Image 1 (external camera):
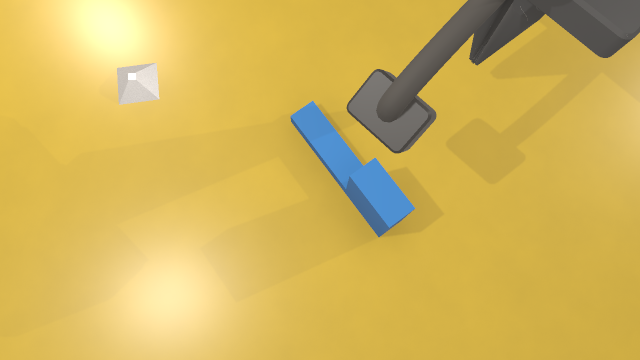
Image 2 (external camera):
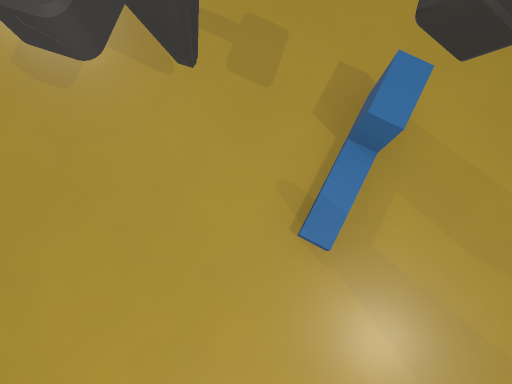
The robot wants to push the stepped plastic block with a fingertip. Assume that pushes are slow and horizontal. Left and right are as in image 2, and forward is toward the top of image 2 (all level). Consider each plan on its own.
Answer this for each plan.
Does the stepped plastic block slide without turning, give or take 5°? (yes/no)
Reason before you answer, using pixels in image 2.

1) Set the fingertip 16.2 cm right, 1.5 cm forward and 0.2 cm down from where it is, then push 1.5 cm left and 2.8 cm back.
Center of mass: (369, 135)
Path: (421, 42) to (403, 79)
The line of the push goes through the center of mass.
That leaves almost no lever to turn it.
Answer: yes

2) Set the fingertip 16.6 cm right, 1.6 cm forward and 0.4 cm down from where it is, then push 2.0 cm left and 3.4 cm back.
Center of mass: (369, 135)
Path: (425, 42) to (401, 87)
The line of the push goes through the center of mass.
That leaves almost no lever to turn it.
Answer: yes

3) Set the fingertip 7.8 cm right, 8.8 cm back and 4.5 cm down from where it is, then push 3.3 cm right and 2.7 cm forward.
Center of mass: (369, 135)
Path: (297, 198) to (339, 164)
Looking along the push, its line passes 0.2 cm right of the center of mass.
The fingertip meets that side 67° from head-on, so it slides along it, and the force ends up right of the center of mass.
That turns it counterclockwise.
Answer: no

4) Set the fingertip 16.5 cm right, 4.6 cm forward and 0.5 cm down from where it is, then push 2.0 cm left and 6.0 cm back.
Center of mass: (369, 135)
Path: (419, 6) to (397, 83)
Looking along the push, its line passes 0.3 cm left of the center of mass.
That leaves almost no lever to turn it.
Answer: yes

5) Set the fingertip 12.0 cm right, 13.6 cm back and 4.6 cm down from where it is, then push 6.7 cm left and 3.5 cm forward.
Center of mass: (369, 135)
Path: (355, 262) to (265, 215)
Looking along the push, its line passes 8.9 cm left of the center of mass.
Pushing on the left turns it clockwise.
Answer: no

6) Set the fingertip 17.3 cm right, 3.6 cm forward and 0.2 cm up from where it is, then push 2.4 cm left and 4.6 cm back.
Center of mass: (369, 135)
Path: (437, 11) to (407, 71)
Looking along the push, its line passes 0.1 cm right of the center of mass.
That leaves almost no lever to turn it.
Answer: yes
